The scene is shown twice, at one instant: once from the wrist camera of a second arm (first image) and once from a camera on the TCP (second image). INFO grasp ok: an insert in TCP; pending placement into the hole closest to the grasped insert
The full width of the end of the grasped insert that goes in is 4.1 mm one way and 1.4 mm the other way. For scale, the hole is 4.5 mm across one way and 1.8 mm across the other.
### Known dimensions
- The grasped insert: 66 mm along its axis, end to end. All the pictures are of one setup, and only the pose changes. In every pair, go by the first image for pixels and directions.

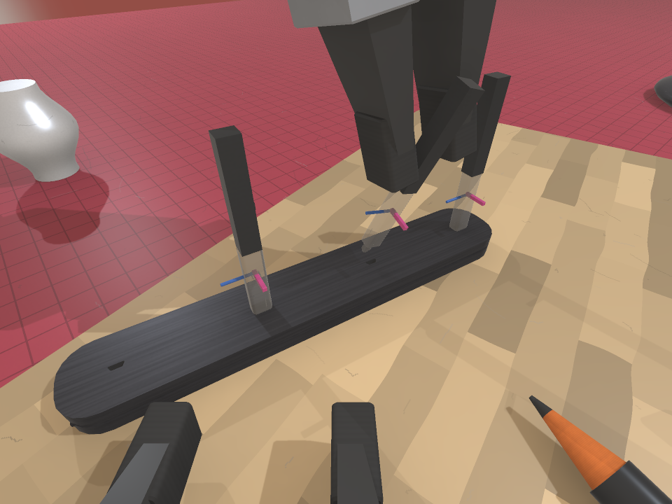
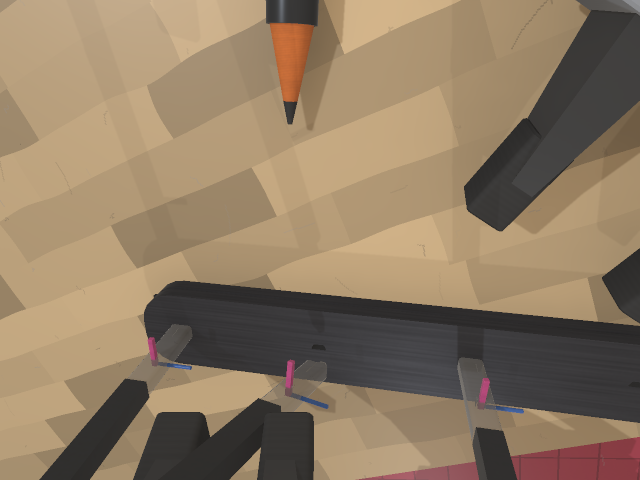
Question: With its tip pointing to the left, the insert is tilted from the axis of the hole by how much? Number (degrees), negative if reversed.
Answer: 21.7
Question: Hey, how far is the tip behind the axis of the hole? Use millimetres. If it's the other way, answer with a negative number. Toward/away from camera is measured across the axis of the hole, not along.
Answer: 0
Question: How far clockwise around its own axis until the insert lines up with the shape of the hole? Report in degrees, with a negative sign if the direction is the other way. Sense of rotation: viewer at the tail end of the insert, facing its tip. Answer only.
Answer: 0.0
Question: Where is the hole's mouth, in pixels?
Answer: (371, 261)

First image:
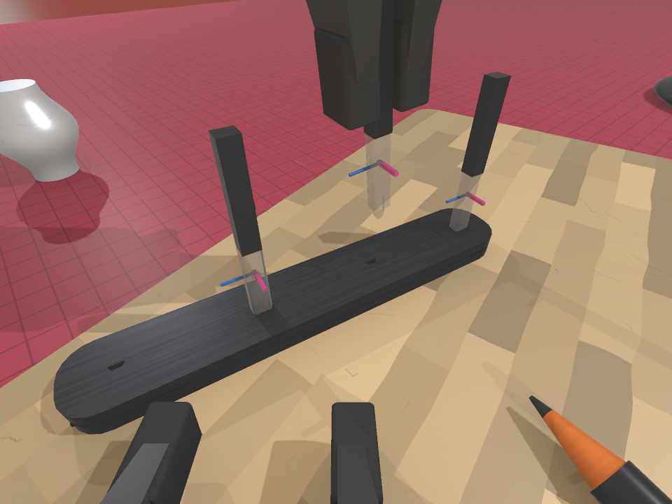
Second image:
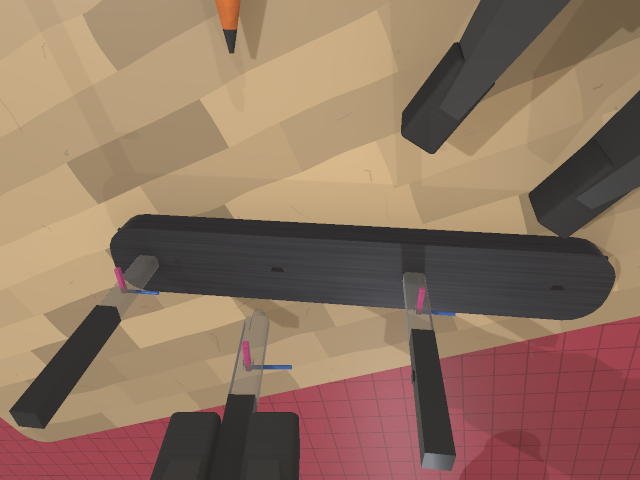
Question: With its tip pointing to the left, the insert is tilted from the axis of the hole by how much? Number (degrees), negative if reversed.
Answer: -4.6
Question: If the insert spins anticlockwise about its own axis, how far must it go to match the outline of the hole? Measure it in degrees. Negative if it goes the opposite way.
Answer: 0.0
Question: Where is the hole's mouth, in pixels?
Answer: (371, 261)
